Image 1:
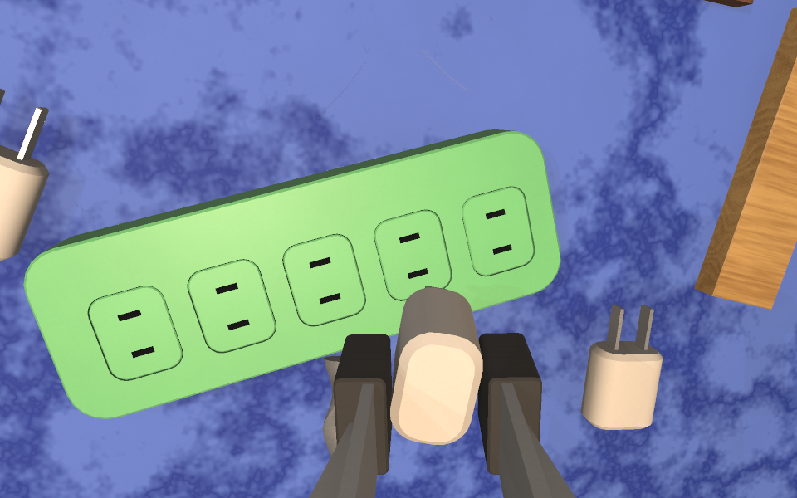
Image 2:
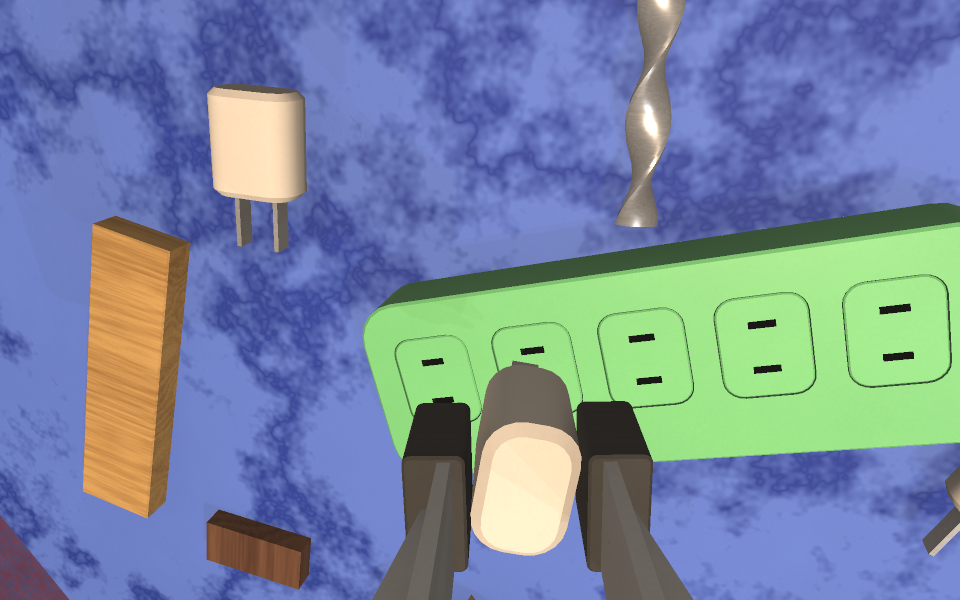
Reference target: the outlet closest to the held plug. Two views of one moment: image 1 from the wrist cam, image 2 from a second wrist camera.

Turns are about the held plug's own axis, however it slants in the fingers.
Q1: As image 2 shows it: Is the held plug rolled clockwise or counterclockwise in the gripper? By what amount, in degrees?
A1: Clockwise, 11°
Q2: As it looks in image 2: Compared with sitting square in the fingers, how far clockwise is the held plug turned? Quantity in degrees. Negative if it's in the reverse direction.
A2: 11
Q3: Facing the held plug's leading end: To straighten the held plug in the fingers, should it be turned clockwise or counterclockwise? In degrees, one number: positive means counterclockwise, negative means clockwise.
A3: -11
